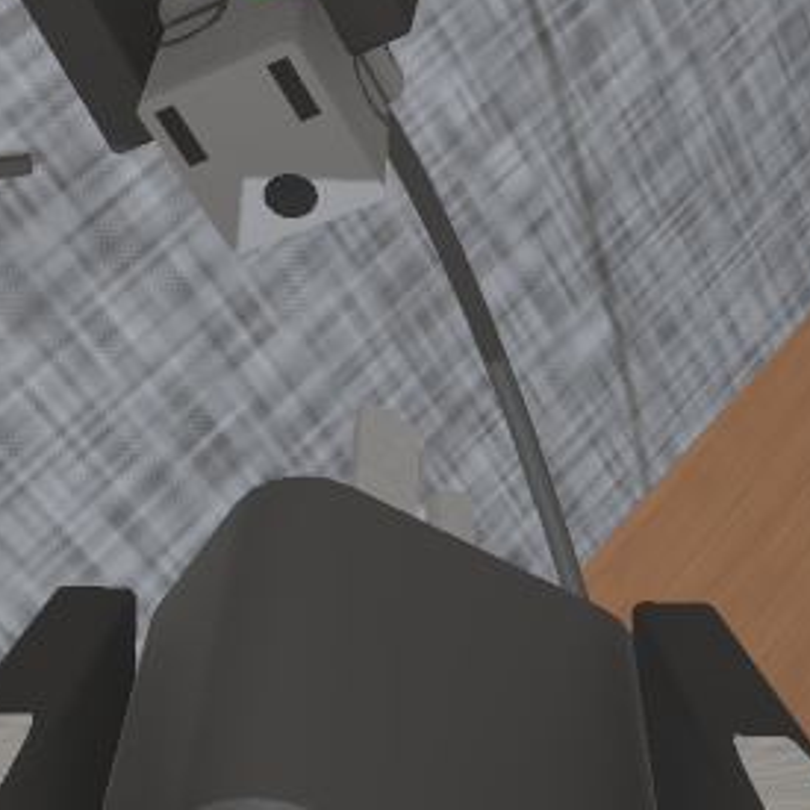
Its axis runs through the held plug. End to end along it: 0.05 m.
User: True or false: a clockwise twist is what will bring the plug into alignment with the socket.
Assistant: True
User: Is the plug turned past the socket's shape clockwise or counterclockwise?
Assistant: counterclockwise
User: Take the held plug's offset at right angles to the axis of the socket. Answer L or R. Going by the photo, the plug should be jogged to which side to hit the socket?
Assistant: L
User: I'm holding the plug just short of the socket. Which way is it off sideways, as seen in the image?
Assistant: Right.
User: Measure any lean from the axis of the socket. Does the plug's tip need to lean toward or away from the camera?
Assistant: It needs to lean toward the camera.
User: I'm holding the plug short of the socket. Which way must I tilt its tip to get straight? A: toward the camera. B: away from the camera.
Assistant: A
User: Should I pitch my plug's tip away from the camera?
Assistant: No.
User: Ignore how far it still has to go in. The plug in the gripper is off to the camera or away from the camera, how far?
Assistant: Away from the camera, 26.3 mm.
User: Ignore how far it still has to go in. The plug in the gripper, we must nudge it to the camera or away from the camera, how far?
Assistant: To the camera, 26.3 mm.
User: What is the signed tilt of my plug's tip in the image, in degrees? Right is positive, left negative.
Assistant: 2°
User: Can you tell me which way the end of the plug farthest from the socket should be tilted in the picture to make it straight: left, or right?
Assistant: Right
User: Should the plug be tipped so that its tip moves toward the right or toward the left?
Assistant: Its tip should move toward the left.
